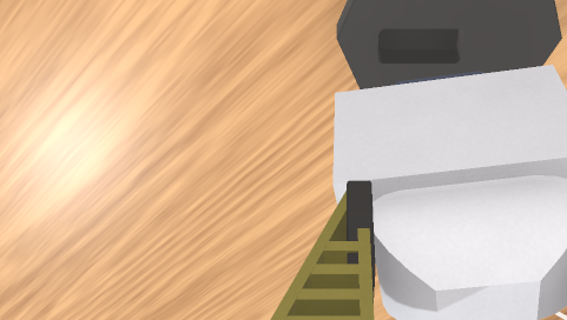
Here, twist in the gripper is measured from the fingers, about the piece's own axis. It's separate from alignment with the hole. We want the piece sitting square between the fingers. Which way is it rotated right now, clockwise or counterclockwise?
Right now it's rotated counterclockwise, by 8.5°.
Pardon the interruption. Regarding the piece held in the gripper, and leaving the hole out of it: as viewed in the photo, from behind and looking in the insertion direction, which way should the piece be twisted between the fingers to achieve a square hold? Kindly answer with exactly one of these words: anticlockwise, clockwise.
clockwise
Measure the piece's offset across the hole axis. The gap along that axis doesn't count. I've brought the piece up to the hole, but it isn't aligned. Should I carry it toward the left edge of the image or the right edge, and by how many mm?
The left edge, 3 mm
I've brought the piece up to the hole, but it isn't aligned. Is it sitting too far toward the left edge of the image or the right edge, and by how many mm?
The right edge, 3 mm
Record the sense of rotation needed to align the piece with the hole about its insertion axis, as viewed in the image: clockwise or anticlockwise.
clockwise
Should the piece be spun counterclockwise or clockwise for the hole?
Clockwise
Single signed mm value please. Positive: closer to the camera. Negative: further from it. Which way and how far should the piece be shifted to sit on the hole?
-1
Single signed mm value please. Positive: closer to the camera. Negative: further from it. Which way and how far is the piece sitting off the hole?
1
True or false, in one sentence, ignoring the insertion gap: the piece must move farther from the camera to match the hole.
True, it must move farther from the camera.
